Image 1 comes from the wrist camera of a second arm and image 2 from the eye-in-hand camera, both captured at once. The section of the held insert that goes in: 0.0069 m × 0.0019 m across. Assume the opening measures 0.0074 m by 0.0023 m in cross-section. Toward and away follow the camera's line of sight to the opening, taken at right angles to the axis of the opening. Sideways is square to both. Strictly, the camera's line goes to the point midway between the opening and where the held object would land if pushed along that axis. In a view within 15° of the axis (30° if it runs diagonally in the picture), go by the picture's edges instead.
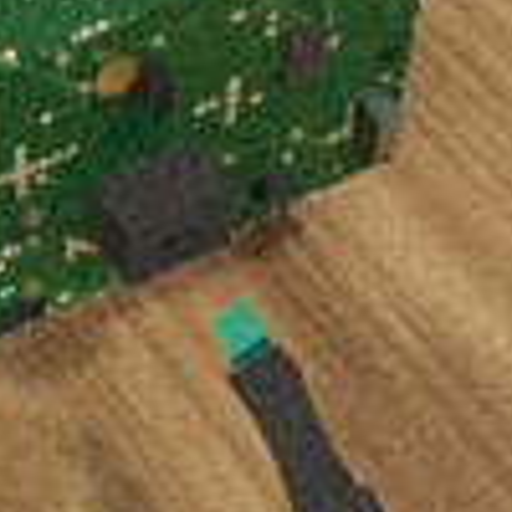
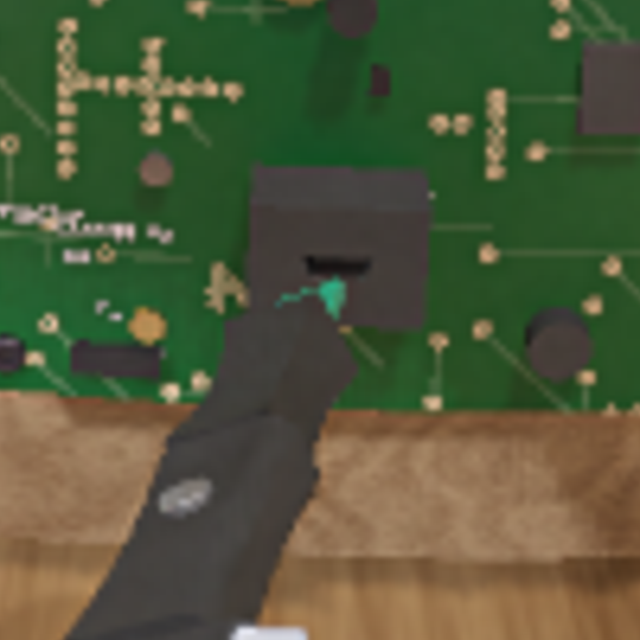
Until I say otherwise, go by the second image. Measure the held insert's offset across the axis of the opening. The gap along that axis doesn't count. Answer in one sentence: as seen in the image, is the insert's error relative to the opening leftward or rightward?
Its error is leftward.
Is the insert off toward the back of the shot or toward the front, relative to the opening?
Toward the front
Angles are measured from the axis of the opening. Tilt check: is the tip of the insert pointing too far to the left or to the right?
right
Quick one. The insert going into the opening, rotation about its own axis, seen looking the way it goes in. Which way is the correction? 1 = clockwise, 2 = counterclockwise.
1
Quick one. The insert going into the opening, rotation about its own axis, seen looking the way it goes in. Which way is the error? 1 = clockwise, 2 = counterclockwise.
2
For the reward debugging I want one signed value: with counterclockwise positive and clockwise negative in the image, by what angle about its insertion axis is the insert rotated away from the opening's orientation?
27°
